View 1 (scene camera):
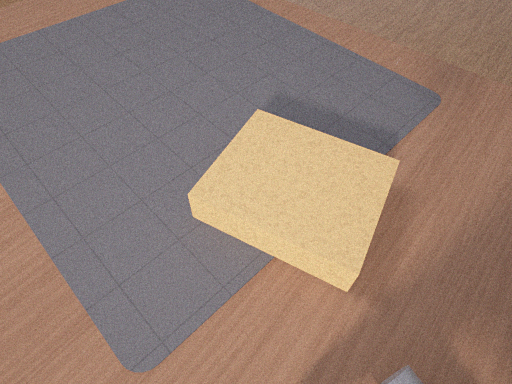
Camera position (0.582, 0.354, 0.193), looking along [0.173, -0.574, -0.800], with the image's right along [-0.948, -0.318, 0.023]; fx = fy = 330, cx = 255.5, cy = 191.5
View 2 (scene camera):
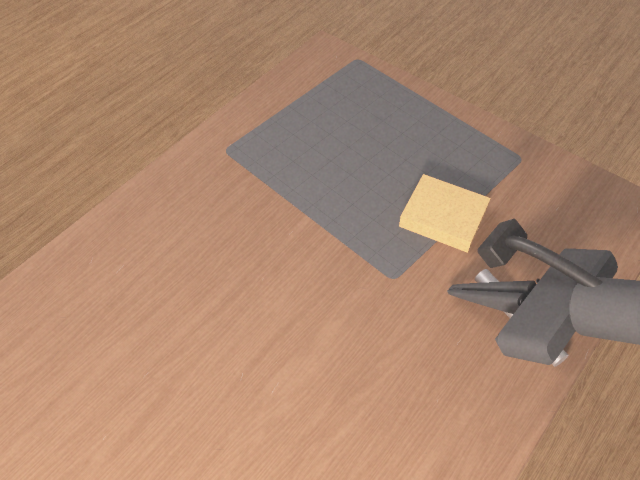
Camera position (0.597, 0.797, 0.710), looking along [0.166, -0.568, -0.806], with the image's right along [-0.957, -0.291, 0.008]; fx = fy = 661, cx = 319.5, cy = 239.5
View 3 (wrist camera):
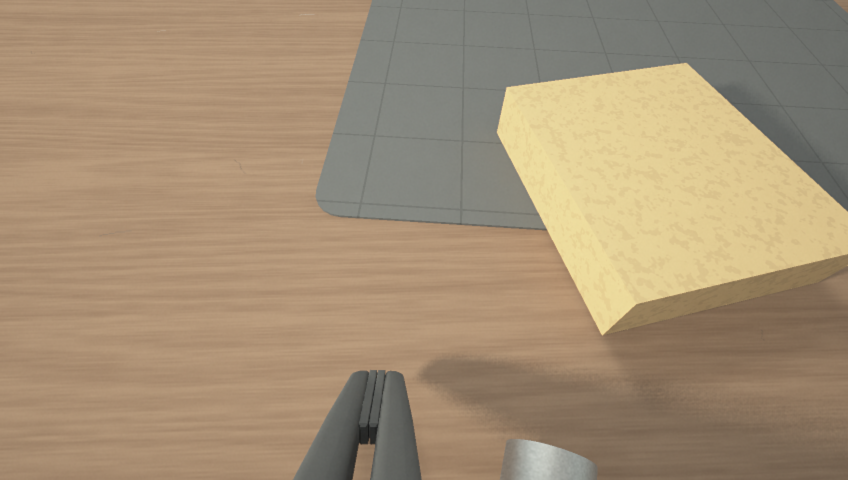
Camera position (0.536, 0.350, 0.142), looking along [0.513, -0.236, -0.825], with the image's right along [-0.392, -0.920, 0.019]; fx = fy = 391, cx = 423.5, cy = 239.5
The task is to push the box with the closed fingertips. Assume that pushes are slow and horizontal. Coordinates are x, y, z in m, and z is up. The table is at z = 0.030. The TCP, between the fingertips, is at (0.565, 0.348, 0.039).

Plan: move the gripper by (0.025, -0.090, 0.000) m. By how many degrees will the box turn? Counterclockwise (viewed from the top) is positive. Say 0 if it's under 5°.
0

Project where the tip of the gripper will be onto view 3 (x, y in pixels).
(602, 204)

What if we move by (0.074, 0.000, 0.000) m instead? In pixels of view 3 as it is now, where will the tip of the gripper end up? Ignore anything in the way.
(308, 180)
